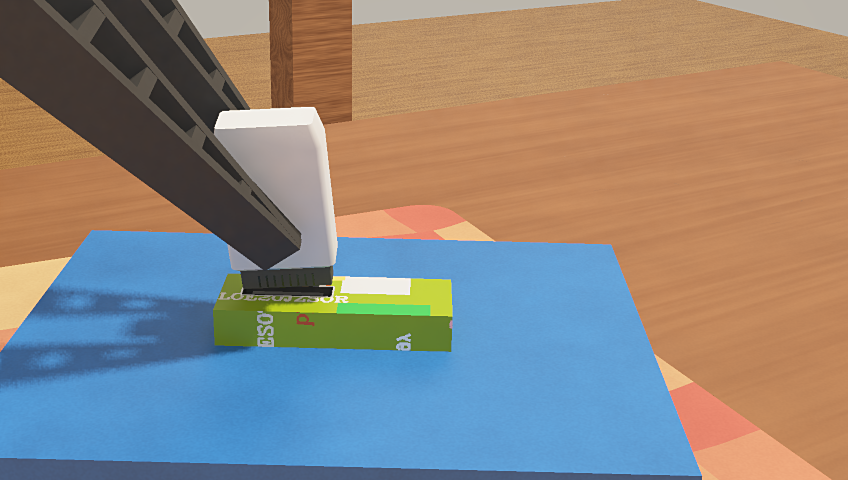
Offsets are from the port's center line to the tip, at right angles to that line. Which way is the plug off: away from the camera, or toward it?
toward
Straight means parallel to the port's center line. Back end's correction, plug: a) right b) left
a
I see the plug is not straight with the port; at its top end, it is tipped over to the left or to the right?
It is tipped to the left.
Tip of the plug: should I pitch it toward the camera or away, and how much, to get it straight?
Toward, 8°
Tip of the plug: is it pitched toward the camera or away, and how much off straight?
Away, 8°
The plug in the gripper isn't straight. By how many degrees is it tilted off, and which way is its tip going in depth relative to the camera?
8°, tip away from the camera
